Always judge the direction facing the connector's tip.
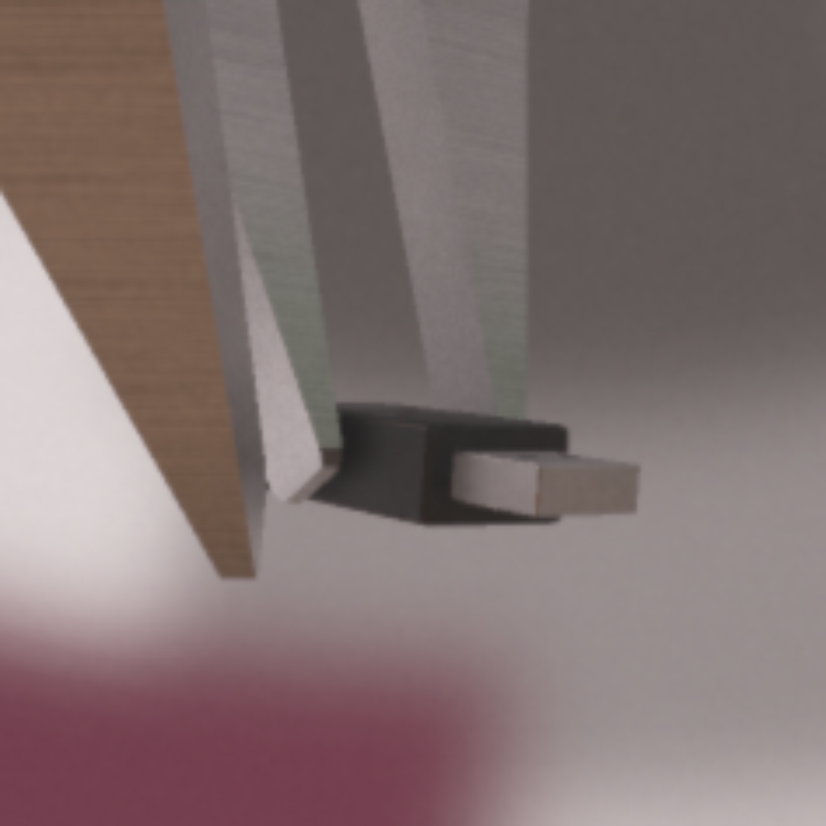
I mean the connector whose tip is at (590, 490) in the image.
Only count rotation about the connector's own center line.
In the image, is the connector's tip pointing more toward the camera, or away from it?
Toward
